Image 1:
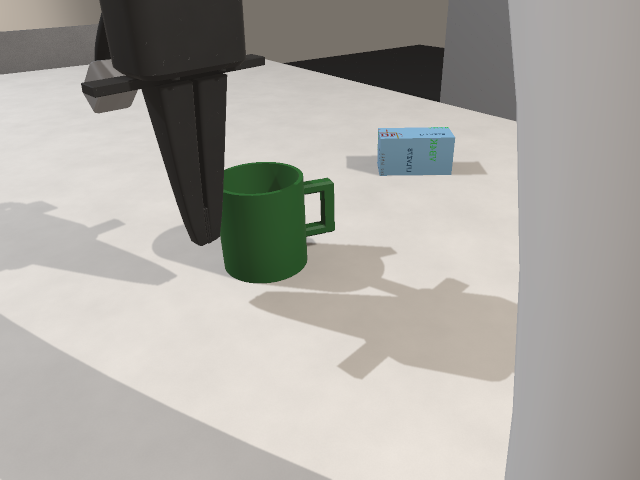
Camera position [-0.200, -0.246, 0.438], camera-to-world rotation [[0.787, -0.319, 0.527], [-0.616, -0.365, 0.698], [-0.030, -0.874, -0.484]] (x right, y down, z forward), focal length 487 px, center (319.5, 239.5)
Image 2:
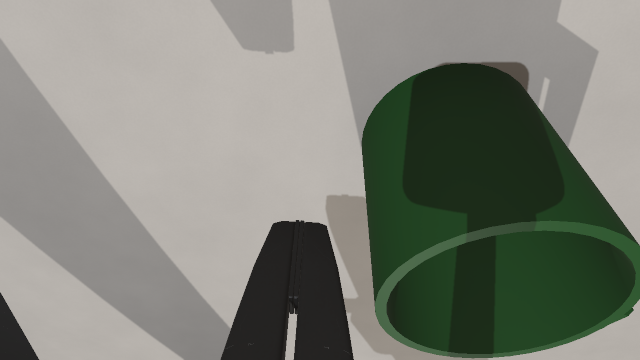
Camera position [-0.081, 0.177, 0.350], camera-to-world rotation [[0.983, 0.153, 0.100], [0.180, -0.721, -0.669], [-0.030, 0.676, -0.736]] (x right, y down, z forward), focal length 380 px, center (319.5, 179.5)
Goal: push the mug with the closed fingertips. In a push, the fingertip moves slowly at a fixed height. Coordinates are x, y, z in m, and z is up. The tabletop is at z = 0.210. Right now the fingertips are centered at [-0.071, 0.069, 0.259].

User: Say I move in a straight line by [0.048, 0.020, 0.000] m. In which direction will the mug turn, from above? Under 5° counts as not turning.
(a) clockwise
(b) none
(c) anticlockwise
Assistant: a

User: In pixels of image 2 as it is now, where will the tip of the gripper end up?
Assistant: [447, 212]
